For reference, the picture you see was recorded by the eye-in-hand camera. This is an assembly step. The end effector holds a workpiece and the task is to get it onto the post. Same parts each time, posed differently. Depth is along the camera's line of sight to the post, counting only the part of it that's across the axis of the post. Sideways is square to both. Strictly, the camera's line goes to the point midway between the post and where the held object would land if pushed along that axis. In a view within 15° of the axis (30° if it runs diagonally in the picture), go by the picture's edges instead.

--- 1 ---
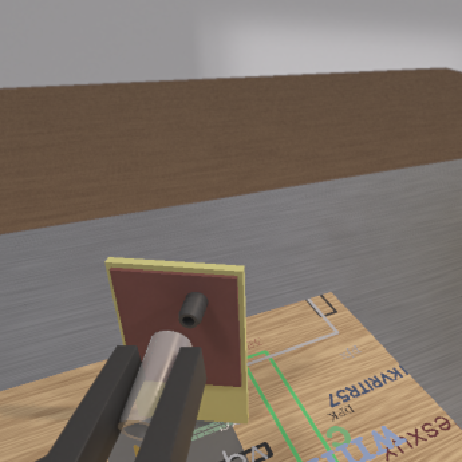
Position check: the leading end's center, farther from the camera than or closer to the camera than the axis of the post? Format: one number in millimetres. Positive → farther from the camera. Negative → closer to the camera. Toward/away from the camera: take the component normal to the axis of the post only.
-12
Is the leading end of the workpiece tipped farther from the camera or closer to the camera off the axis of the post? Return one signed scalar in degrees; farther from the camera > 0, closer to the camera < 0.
-12
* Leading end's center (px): (171, 342)

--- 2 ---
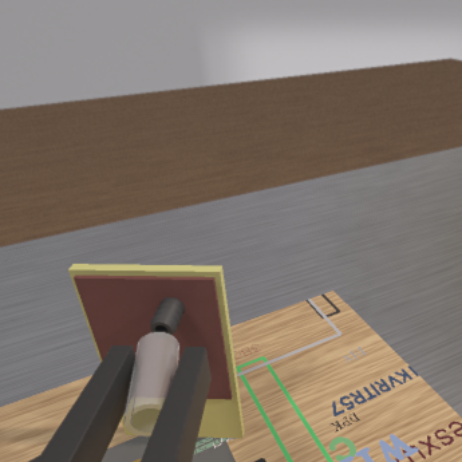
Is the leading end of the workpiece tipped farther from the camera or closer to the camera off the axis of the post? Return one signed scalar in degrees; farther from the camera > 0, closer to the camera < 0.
7
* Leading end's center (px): (158, 346)

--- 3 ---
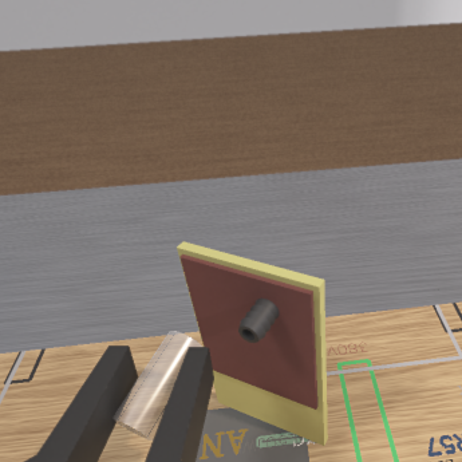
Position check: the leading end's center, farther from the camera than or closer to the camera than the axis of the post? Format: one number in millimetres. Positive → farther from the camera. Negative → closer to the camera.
13
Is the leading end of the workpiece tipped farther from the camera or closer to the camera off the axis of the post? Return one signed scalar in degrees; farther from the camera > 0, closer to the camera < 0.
-12
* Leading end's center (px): (187, 341)

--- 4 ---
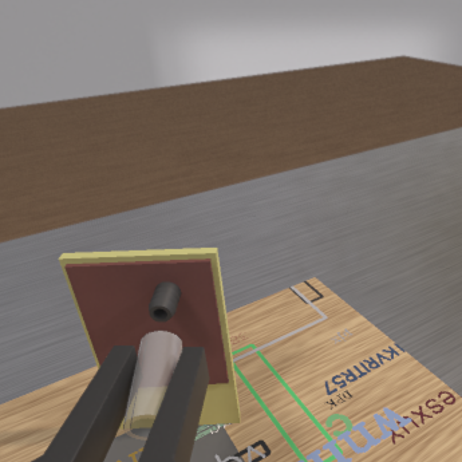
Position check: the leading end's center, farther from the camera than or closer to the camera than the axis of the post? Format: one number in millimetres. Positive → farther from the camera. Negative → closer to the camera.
3
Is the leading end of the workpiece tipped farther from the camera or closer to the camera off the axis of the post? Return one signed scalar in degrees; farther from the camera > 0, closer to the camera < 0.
-5
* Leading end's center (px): (161, 343)

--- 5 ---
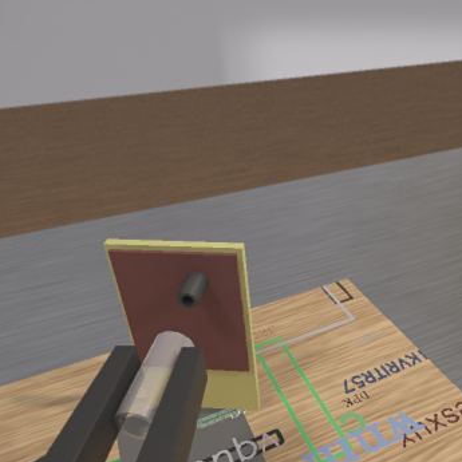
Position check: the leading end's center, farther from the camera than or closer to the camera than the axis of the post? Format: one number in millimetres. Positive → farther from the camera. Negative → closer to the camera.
-2
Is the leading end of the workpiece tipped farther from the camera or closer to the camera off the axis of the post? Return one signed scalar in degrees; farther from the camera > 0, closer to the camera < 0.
-6
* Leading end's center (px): (175, 344)

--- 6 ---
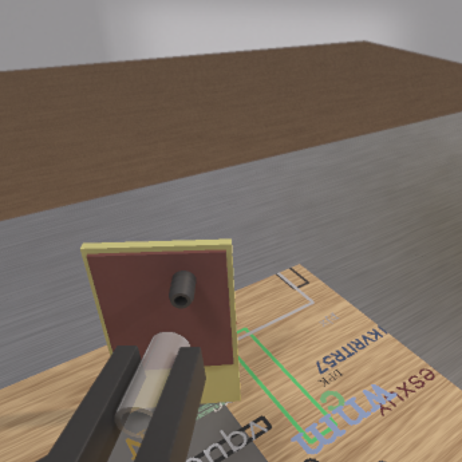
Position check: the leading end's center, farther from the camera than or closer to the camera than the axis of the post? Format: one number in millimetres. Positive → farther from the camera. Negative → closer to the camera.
1
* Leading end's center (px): (171, 346)

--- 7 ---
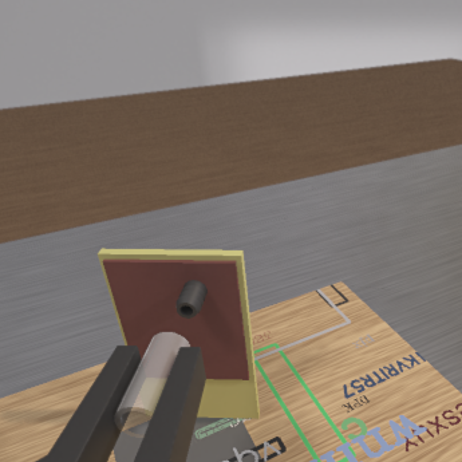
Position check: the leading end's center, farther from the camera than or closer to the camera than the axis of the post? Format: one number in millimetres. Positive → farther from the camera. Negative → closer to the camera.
0
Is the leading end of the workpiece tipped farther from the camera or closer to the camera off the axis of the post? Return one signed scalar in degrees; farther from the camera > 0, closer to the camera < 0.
0
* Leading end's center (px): (171, 346)
